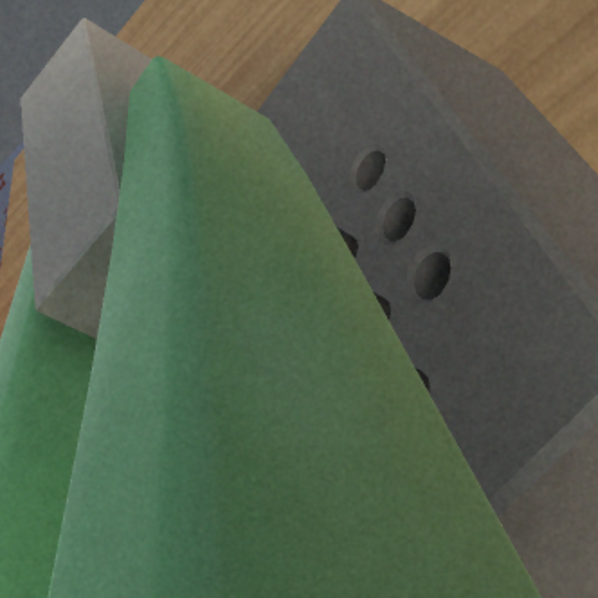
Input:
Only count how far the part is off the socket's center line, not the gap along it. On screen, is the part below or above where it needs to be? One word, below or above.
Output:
below
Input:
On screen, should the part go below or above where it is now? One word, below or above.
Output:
above
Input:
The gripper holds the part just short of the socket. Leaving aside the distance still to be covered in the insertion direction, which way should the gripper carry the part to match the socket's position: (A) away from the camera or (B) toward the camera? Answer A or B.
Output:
A
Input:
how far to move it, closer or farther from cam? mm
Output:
farther, 16.3 mm
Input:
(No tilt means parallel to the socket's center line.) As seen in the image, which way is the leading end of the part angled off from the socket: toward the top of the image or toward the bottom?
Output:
bottom
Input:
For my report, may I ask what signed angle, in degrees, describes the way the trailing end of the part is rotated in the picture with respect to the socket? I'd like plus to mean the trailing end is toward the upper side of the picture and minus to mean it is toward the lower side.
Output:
+4.4°
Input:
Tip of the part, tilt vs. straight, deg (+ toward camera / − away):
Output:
-2.2°
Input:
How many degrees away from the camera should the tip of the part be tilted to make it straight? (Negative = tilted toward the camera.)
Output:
-2.2°
